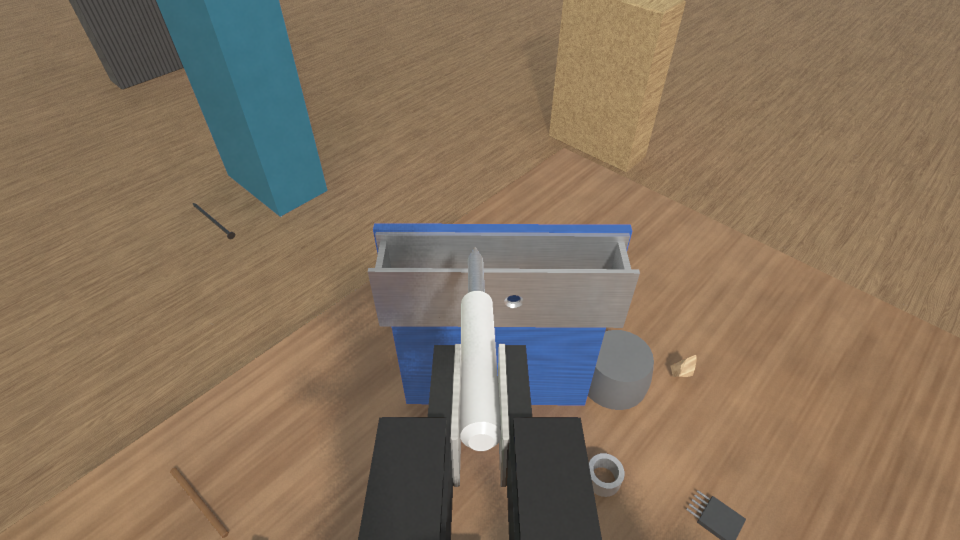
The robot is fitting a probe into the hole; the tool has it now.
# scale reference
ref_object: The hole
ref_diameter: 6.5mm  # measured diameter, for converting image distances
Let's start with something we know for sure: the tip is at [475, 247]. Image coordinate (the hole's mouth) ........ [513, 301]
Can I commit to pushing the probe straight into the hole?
Not yet. Tilt the probe's tail end 2 degrees to the left and 13 degrees away from the viewer, pivoting on its tip. Shift the probe 16.2 mm to the right and 46.6 mm away from the viewer. Then slide it straight in.
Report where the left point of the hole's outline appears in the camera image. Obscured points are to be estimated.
[506, 301]
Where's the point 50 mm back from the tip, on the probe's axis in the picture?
[477, 330]
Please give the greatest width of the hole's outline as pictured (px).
14 px
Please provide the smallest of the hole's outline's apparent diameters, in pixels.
9 px
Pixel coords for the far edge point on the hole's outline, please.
[513, 305]
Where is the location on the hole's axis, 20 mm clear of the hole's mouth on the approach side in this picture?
[515, 336]
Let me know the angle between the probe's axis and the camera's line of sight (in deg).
31 degrees
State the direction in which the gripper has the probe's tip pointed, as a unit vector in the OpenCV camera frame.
[-0.02, -0.55, 0.83]
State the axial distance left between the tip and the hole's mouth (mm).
12.0 mm
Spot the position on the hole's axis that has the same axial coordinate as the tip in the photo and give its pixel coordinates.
[514, 321]
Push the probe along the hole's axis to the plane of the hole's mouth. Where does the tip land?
[475, 227]
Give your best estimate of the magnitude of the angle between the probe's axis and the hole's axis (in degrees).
13 degrees
